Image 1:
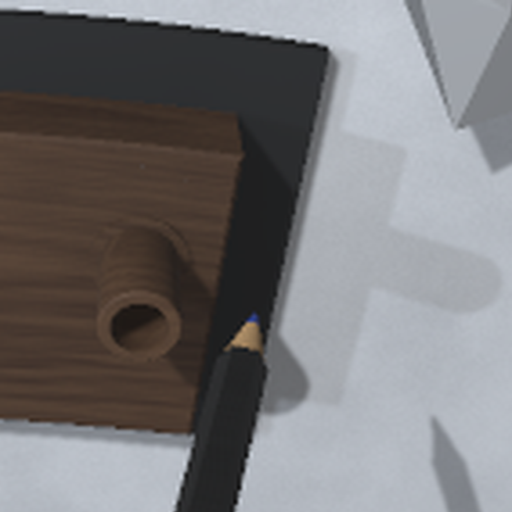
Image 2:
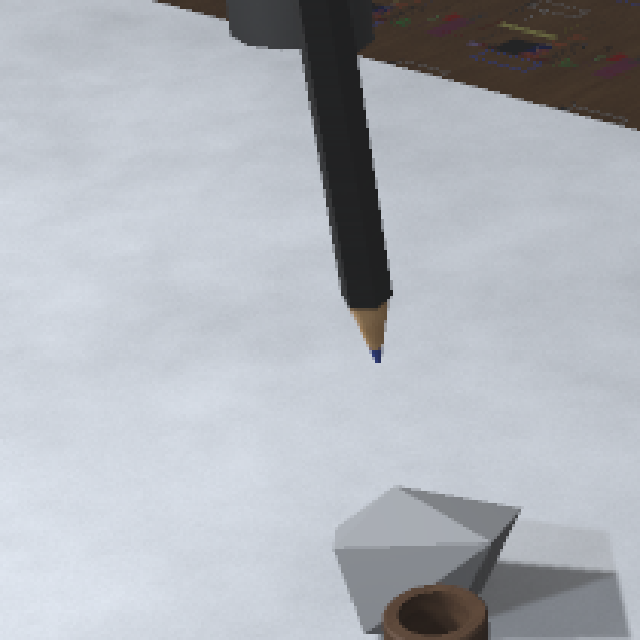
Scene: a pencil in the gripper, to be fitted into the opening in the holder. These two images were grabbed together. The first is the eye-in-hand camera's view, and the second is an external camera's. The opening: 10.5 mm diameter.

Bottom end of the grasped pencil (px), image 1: (255, 315)
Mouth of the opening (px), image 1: (139, 328)
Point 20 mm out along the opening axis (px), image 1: (139, 391)
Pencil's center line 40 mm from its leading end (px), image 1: (210, 489)
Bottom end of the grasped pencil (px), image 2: (378, 361)
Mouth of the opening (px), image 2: (434, 613)
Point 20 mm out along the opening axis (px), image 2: (426, 492)
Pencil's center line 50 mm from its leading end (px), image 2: (332, 76)
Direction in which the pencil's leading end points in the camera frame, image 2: [0.09, 0.80, 0.60]
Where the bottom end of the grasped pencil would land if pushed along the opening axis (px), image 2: (390, 518)
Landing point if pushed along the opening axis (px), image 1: (243, 234)
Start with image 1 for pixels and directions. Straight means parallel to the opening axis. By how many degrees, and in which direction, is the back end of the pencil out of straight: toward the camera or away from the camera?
4°, away from the camera
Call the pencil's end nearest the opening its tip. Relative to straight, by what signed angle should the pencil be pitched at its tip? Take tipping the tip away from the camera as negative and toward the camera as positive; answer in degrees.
-4°
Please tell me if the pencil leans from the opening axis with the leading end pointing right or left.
Right
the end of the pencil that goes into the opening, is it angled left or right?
right
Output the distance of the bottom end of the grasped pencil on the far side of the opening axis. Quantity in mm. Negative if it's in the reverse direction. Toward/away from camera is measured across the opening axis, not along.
-17.9
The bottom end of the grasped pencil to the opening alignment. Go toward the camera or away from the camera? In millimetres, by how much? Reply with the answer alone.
Away, 17.9 mm
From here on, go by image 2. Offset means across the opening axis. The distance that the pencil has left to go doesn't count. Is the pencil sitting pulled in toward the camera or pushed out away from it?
Pushed out away from the camera, 25.3 mm.
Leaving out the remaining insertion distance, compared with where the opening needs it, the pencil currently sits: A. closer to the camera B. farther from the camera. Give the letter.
B
